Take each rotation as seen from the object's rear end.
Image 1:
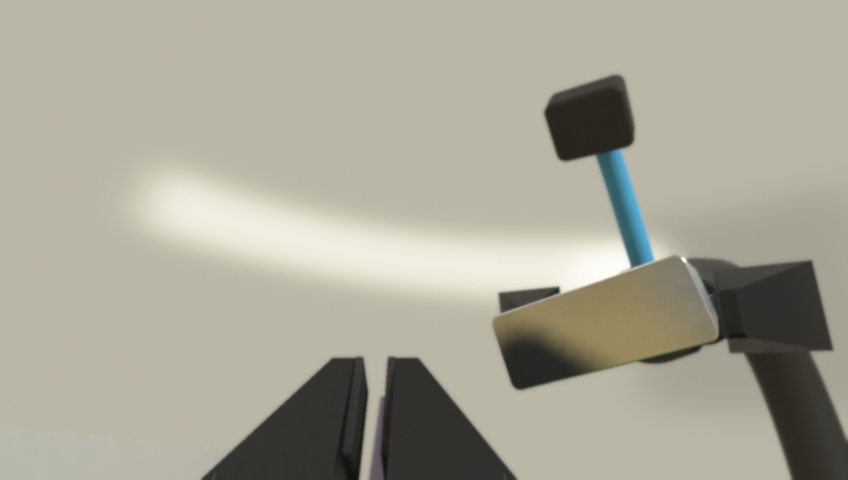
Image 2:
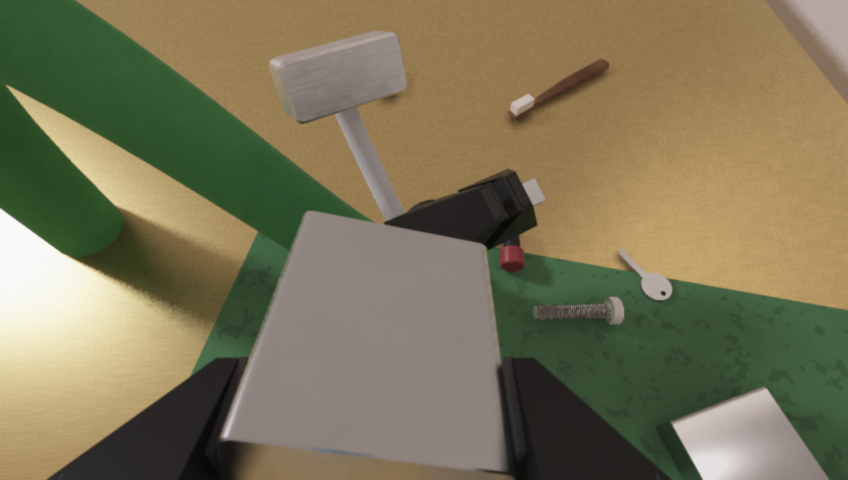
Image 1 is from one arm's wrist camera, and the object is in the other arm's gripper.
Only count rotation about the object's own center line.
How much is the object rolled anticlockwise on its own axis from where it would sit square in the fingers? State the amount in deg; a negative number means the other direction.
-13

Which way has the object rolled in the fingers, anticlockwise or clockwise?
Clockwise

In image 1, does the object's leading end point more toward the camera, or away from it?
Toward
